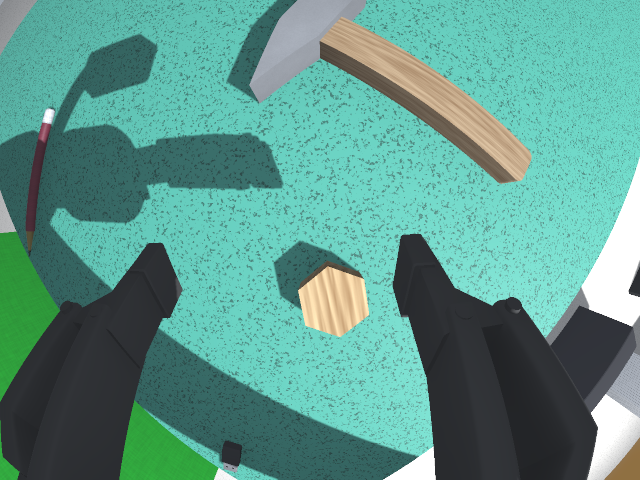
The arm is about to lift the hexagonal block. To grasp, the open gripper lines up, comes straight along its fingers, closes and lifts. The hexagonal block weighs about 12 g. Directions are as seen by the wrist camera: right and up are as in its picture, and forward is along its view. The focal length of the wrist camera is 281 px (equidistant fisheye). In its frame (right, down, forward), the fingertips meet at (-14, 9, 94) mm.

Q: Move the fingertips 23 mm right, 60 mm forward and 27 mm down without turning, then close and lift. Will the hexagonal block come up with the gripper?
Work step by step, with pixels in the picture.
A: Open fingertips: (265, 305) and (405, 300)
Their height above the table: 13 mm
Way in: clear.
The fingers overlap it by 13 mm from their tips.
Width at the pads: 36 mm
Once gripped, the pads press on it head-on.
Weight: about 12 g
Center of mass: (333, 298)
The pads can hold that.
Answer: Yes

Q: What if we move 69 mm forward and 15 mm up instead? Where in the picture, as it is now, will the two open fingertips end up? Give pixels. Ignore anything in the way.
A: (230, 232) and (364, 227)

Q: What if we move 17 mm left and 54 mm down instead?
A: (154, 389) and (343, 403)
